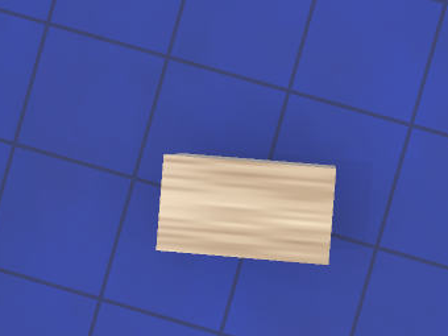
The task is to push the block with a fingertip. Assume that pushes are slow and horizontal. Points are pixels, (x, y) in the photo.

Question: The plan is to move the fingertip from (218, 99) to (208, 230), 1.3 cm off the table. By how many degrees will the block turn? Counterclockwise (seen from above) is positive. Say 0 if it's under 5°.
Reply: 50
